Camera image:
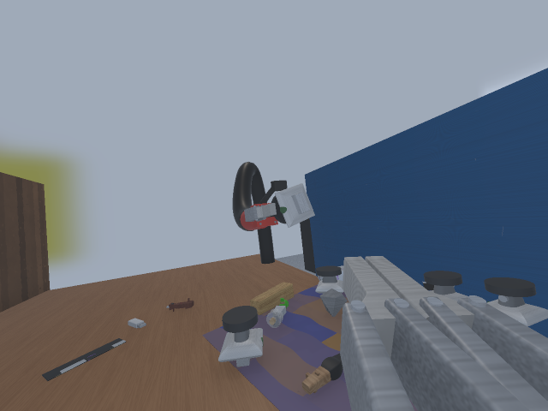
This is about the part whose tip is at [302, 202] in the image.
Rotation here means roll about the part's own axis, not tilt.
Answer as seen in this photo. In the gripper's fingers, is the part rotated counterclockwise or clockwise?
Counterclockwise
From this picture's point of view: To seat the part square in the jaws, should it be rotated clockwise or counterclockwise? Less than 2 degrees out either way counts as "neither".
Clockwise
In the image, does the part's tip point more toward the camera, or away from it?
Toward
